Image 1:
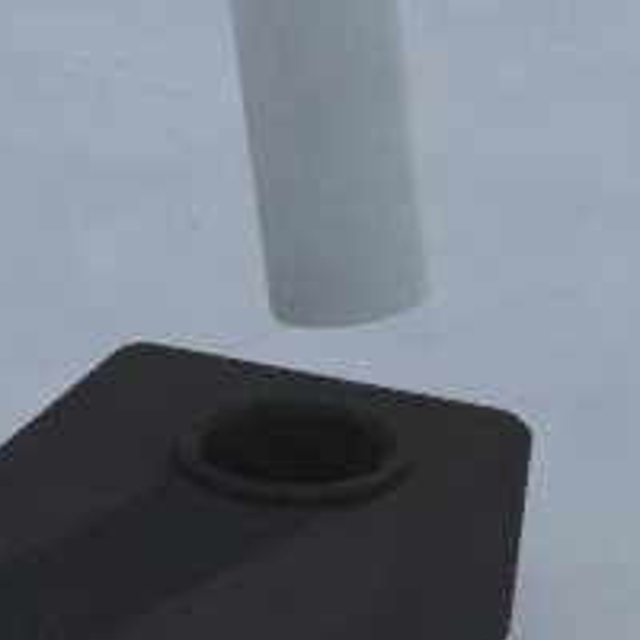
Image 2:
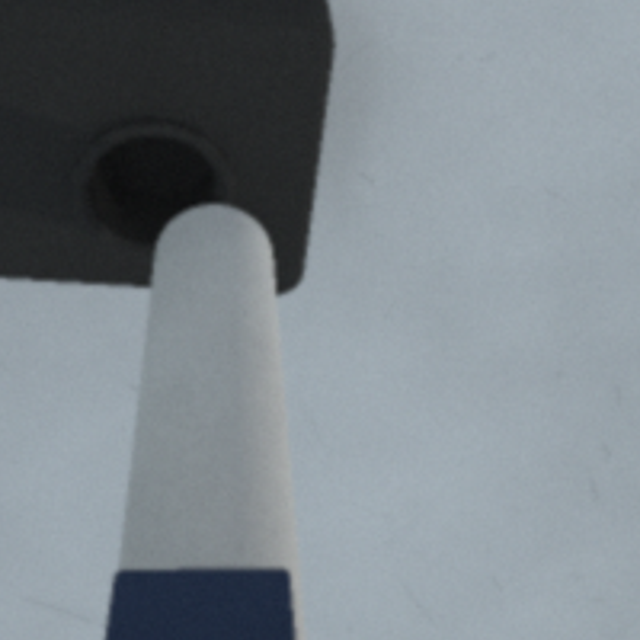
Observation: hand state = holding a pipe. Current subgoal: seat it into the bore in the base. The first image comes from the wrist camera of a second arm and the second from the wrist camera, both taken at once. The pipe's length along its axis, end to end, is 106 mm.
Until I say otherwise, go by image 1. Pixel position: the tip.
[351, 299]
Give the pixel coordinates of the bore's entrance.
[292, 442]
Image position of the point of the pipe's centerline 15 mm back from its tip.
[331, 134]
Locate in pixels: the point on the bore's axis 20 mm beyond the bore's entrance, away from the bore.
[308, 226]
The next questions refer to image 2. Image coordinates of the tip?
[213, 259]
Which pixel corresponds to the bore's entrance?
[153, 195]
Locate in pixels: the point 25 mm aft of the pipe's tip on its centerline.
[212, 357]
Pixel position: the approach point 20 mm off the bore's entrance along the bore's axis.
[146, 288]
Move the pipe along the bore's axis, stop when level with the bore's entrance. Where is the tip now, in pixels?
[213, 210]
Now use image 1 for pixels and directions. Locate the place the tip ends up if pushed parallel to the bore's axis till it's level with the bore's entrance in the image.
[341, 414]
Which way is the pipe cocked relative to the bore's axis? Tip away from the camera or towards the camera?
towards
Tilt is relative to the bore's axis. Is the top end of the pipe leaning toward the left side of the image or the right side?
Left side
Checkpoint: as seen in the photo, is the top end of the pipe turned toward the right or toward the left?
left
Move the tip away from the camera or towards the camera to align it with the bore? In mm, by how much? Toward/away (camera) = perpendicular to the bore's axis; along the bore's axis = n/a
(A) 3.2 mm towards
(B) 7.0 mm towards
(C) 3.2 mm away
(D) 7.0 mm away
B
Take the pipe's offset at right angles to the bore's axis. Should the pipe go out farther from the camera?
No
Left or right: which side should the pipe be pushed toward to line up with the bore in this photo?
left
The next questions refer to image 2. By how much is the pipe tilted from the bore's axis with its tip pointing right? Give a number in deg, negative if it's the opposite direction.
0.8
